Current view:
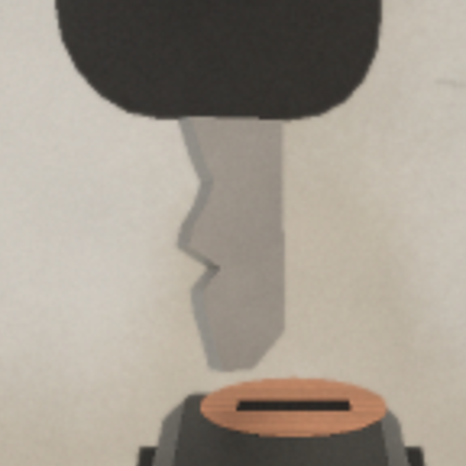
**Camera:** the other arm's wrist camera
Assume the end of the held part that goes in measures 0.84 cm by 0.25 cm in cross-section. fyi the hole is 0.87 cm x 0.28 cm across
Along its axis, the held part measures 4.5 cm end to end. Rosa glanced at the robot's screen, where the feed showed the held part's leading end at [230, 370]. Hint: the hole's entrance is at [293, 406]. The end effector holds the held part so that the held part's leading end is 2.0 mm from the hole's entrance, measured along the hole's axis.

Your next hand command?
Tilt the held part's tail end 13.3 degrees to the near side, pivoting on its tip. Turn it 28.2 degrees clockwise, as seen from its tail end. Move the held part 4.9 mm right and 3.0 mm to the near side. Then push it straight in.
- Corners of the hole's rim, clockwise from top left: [237, 400], [349, 400], [351, 411], [236, 411]
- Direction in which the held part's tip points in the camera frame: [0.01, 0.99, 0.15]
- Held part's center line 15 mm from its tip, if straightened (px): [228, 177]
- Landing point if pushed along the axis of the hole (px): [231, 394]
